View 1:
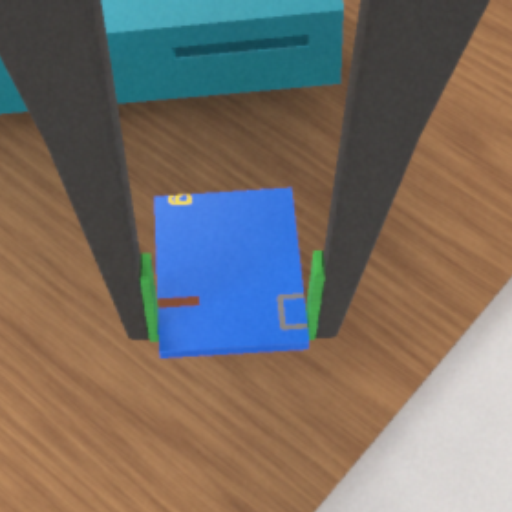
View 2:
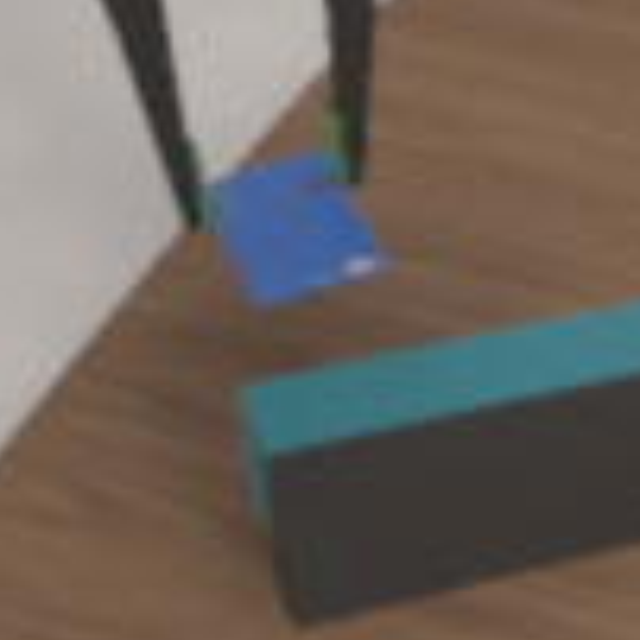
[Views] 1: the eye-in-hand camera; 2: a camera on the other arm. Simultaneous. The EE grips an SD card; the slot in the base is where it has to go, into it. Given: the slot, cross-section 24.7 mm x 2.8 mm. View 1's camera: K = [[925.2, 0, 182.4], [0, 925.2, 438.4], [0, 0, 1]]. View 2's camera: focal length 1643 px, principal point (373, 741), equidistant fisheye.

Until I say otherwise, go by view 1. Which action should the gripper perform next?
Tilt the SD card's rear end 3 deg to the left and 10 deg away from the viewer, pivoting on its leading end. Turn it 5 deg anticlockwise, as seen from its rear end. Move the SD card 3.6 mm to the right and 1.2 mm toward the viewer. Then slide it straight in.
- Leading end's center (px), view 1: (222, 195)
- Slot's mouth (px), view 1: (240, 47)
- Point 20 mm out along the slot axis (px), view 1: (242, 142)
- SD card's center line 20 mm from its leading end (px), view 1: (229, 289)
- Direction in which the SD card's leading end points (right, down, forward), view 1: [-0.04, -0.90, 0.44]
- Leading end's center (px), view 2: (320, 286)
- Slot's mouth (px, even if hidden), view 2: (352, 394)
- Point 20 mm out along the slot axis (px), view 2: (316, 320)
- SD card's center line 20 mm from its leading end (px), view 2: (282, 211)
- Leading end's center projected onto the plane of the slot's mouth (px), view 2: (374, 393)
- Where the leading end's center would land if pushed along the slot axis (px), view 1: (220, 52)
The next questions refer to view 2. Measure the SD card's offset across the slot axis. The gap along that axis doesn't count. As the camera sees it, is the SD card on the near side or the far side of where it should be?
the far side
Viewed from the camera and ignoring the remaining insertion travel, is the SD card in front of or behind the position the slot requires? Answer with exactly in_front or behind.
behind
